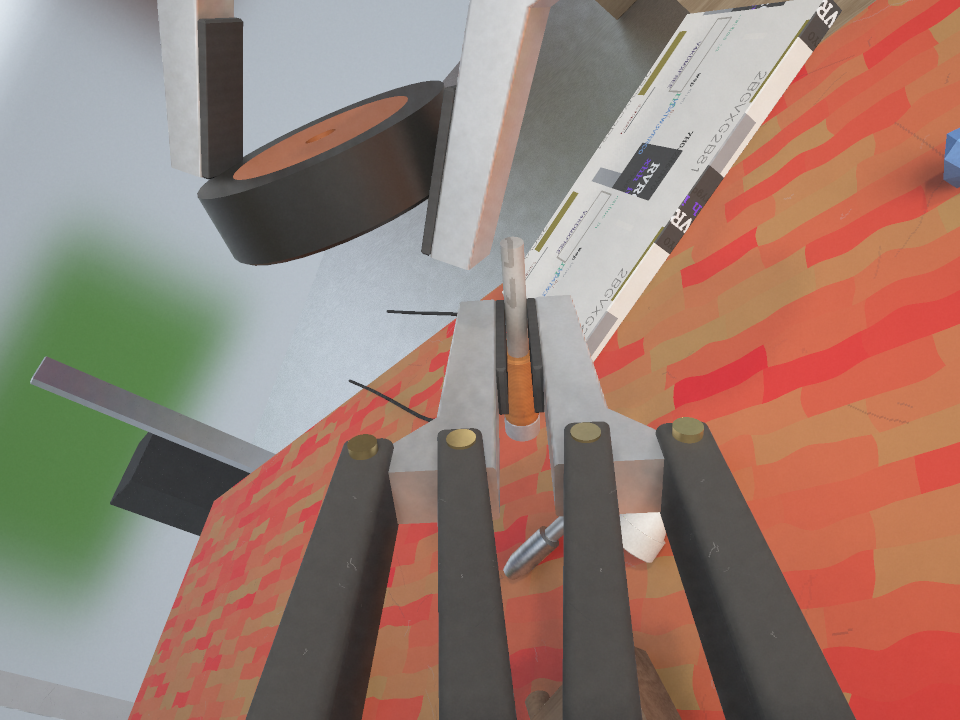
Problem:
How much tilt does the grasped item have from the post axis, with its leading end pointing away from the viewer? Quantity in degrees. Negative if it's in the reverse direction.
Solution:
-10

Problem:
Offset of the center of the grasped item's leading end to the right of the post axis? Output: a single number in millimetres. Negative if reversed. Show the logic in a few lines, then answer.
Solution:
Leading end at (352, 201), post at (511, 242)
Gap along the axis ≈ 9.6 mm
Pushed straight on, it lands at (361, 243)
Its miss has a component of 149.1 px to the left
Scale that way ≈ 4.82 px/mm
Offset = 149.1 / 4.82 = 30.9 mm
=> -30.9

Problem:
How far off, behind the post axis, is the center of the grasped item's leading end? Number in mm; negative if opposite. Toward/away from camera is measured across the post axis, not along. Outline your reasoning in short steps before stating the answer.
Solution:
Leading end at (352, 201), post at (511, 242)
Gap along the axis ≈ 9.6 mm
Pushed straight on, it lands at (361, 243)
Its miss has a component of 19.0 px away from the viewer
Scale that way ≈ 2.42 px/mm
Offset = 19.0 / 2.42 = 7.9 mm
=> 7.9

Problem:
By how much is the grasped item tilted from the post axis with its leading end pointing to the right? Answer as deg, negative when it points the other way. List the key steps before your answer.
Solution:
Leading end at (352, 201)
10 mm back along its center line: (329, 155)
If it were straight, that would be at (342, 154)
The difference has a component of 13.6 px to the left
At about 5.17 px/mm, that's 13.6 / 5.17 = 2.6 mm
Its tail end leans asin(2.6 / 10) = 15° that way, so its leading end points to the right
=> 15

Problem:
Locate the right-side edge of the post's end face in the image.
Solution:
(523, 241)

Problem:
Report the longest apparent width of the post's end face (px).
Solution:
24

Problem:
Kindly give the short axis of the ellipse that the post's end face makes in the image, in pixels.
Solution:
12

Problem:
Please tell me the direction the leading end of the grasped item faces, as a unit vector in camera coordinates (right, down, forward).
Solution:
[0.36, 0.80, 0.48]

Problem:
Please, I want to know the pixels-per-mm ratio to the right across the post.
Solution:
4.9
